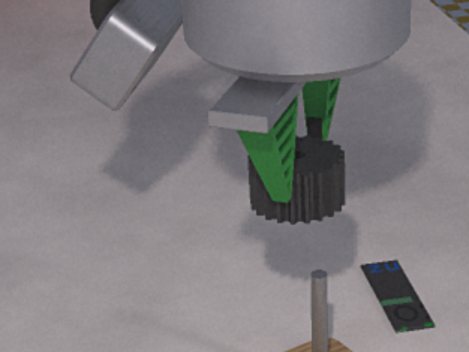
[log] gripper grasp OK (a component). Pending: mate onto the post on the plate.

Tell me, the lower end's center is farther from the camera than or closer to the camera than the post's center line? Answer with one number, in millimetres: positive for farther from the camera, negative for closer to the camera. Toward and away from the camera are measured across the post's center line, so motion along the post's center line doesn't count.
1
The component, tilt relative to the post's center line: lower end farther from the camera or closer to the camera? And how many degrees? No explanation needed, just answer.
Closer, 1 degree
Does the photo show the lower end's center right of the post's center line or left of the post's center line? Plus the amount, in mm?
Left, 8 mm
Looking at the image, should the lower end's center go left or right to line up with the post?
Right
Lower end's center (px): (298, 202)
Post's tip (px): (319, 274)
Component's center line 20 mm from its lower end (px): (296, 156)
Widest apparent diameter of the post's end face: 17 px
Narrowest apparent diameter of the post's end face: 9 px
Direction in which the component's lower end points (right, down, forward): [0.03, 0.87, 0.50]
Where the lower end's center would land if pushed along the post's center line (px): (299, 273)
